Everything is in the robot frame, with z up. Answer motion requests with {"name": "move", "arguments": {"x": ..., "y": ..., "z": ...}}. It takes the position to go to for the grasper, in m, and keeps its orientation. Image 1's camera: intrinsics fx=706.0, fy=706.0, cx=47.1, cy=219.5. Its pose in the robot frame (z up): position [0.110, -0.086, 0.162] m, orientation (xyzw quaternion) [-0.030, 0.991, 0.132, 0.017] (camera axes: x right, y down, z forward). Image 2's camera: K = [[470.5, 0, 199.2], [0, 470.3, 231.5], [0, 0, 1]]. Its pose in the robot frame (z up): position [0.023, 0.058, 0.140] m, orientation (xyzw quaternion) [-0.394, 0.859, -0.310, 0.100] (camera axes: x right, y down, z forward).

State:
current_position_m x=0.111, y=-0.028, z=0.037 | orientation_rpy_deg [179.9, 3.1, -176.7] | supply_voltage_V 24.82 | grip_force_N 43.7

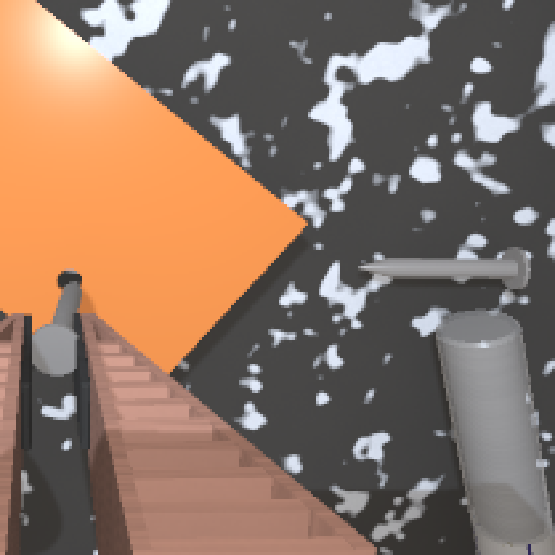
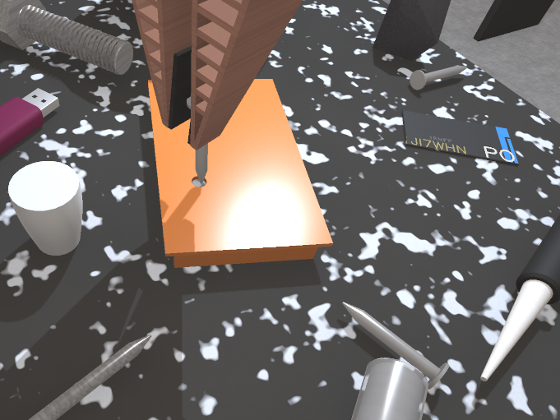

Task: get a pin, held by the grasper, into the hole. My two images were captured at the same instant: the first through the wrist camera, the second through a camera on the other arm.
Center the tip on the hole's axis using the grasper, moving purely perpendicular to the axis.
{"name": "move", "arguments": {"x": 0.112, "y": -0.028, "z": 0.037}}
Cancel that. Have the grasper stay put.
{"name": "move", "arguments": {"x": 0.111, "y": -0.028, "z": 0.037}}
